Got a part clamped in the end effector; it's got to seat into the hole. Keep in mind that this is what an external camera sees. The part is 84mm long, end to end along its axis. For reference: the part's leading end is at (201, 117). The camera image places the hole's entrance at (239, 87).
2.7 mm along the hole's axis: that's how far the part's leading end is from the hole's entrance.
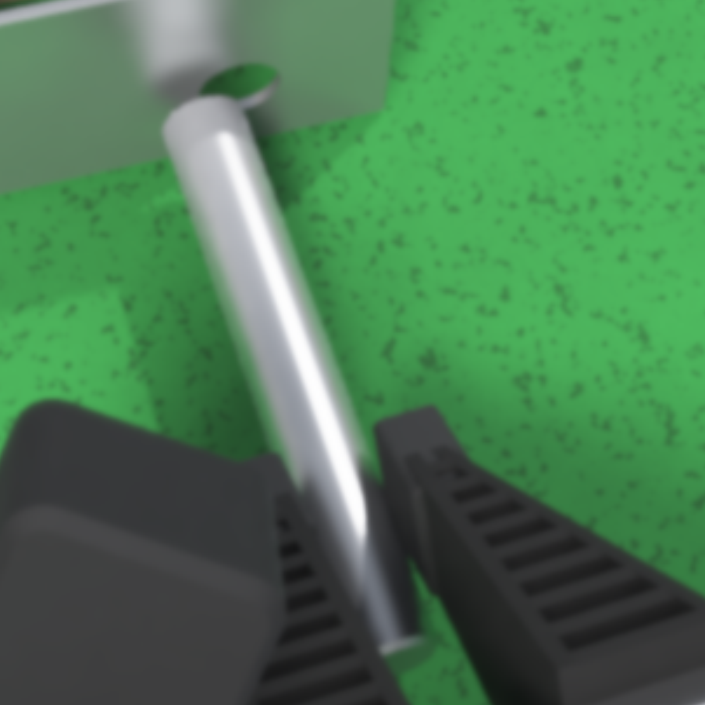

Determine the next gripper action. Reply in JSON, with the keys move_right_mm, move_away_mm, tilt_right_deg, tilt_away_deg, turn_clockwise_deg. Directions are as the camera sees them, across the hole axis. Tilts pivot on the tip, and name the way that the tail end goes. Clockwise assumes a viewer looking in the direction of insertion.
{"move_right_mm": 6.7, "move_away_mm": -0.5, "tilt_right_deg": -3, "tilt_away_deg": 1, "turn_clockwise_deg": 0}
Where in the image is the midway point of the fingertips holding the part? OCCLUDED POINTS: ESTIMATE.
(334, 487)
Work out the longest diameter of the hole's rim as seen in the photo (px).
84 px
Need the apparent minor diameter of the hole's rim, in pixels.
44 px
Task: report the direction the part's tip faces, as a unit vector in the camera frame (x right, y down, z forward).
[-0.30, -0.76, 0.58]
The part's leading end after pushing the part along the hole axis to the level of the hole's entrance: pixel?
(196, 101)
